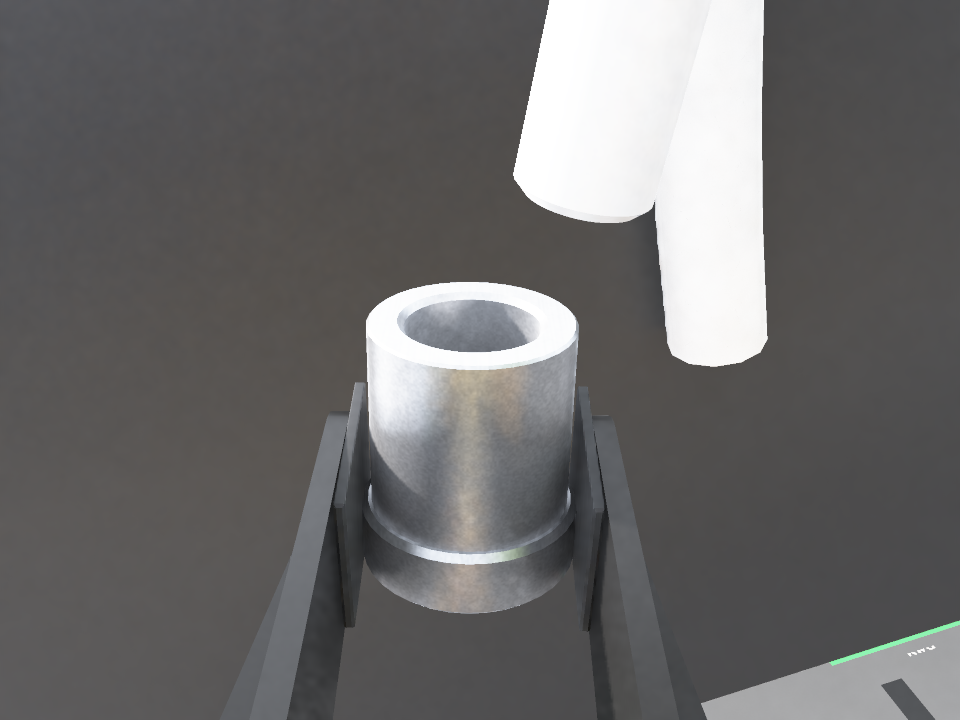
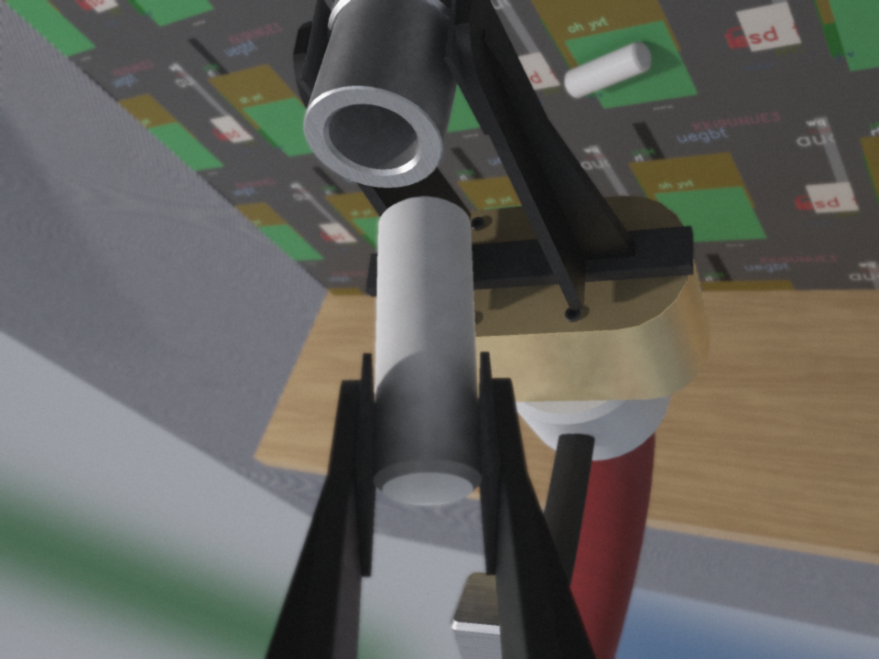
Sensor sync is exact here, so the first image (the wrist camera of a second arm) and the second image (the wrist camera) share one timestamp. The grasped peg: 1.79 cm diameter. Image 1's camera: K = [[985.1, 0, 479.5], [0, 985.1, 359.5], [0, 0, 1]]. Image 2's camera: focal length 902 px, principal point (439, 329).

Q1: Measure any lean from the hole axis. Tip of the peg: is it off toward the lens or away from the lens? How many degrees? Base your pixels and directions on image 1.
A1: Away from the lens, 3°

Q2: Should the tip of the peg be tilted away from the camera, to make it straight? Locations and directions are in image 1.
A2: No

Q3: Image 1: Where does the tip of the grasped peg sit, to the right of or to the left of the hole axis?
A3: right

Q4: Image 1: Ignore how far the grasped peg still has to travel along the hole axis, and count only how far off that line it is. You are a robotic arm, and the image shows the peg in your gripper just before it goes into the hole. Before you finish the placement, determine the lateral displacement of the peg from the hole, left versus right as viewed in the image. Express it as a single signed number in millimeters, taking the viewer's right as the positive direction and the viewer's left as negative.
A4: +14 mm

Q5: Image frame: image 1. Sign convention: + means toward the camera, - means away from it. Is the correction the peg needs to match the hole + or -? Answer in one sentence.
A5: The correction is -.

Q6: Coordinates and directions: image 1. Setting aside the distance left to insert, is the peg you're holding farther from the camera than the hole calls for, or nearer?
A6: Nearer
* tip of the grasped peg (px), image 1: (580, 198)
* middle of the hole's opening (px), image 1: (472, 319)
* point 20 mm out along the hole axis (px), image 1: (475, 178)
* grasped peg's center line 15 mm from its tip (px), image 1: (609, 80)
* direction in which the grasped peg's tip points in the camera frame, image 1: [-0.18, 0.85, 0.49]
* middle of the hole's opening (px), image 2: (372, 141)
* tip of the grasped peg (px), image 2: (424, 220)
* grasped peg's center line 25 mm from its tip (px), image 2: (425, 330)
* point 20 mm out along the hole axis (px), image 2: (352, 216)
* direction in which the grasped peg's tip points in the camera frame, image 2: [-0.02, -0.86, 0.52]
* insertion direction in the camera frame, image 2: [0.16, -0.84, 0.52]
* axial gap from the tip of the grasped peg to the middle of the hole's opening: 19 mm
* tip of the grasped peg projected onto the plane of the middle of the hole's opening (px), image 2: (439, 149)
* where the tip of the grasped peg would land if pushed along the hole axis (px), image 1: (571, 335)

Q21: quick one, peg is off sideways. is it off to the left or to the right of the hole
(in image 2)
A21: to the right

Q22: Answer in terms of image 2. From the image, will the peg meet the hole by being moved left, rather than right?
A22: Yes
